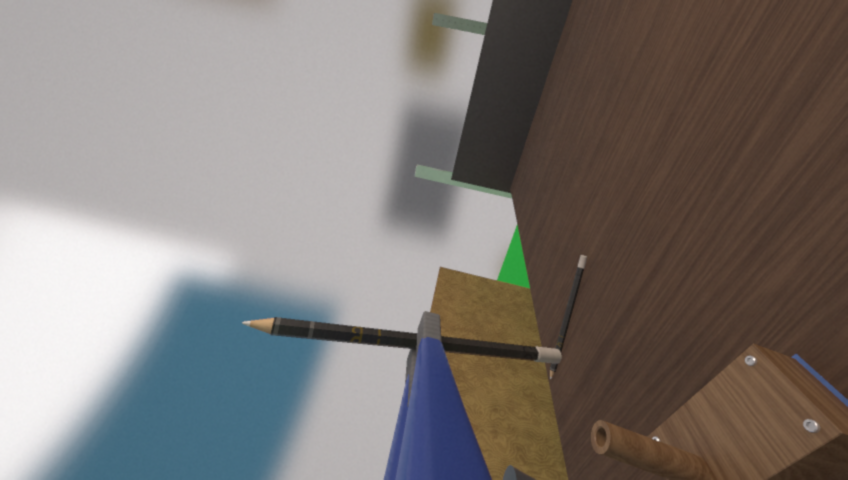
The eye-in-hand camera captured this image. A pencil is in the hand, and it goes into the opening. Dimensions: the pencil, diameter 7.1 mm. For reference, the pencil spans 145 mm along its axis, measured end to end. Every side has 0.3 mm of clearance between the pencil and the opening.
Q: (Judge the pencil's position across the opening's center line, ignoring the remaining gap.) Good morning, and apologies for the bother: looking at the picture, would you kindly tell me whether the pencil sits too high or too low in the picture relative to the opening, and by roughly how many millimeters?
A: Too high, by 27.8 mm

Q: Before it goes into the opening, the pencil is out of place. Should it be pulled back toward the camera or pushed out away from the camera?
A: Pulled back

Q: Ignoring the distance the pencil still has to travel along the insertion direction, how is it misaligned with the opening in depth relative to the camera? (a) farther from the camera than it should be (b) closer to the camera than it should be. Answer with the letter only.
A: a

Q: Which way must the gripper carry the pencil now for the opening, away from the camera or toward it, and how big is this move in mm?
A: Toward the camera, 12.6 mm.

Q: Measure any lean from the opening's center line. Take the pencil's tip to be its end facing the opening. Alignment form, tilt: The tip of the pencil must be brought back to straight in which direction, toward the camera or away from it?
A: The tip must be brought back 15.8° toward the camera.

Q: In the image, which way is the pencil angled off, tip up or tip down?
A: Tip up

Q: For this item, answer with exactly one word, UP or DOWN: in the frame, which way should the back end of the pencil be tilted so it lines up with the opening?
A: UP

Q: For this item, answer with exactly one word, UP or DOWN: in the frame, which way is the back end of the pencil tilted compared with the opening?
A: DOWN
